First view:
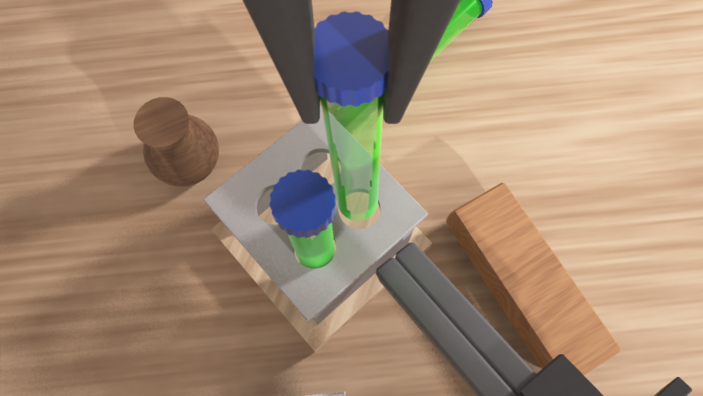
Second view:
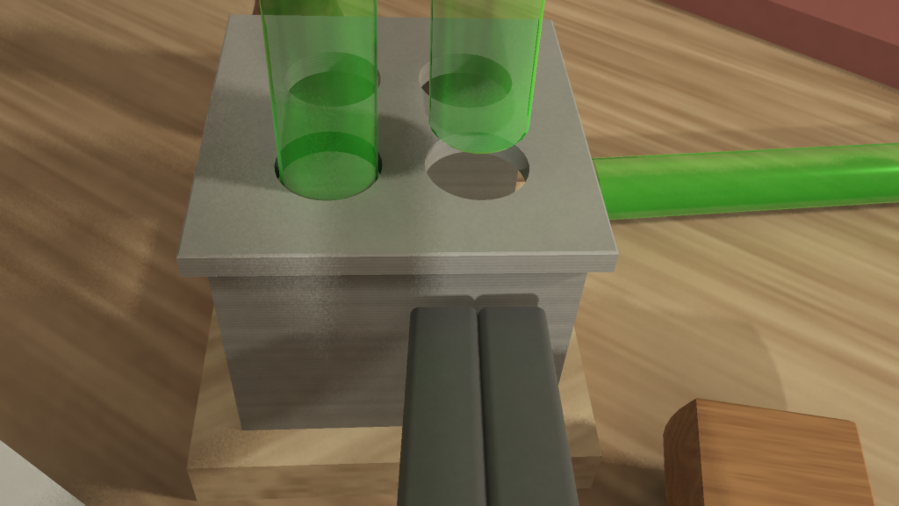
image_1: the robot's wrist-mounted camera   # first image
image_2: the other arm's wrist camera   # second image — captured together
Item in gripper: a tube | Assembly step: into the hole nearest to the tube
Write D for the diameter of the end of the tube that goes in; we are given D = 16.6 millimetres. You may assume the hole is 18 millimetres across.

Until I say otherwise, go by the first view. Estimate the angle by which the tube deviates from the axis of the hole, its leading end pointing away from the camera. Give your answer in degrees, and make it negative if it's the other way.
0
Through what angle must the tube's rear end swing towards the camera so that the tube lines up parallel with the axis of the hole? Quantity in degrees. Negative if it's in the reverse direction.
0
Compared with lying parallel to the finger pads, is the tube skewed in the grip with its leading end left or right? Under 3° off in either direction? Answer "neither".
neither
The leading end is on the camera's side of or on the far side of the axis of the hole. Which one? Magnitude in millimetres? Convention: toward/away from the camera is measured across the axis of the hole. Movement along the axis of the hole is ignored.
far side, 0.5 mm
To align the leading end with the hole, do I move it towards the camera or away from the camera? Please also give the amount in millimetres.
towards, 0.5 mm
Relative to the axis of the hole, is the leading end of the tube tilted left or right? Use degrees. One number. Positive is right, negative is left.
+1
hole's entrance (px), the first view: [359, 208]
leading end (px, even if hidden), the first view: [357, 202]
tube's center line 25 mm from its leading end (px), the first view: [356, 181]
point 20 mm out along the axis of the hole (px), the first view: [360, 193]
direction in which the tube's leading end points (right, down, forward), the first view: [0.03, 0.30, 0.95]
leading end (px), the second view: [478, 125]
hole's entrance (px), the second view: [477, 164]
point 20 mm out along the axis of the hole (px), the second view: [487, 64]
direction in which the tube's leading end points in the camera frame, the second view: [-0.03, 0.70, 0.71]
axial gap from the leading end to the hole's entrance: 7.6 mm
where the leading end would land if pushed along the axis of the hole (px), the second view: [475, 161]
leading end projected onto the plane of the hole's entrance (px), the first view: [357, 207]
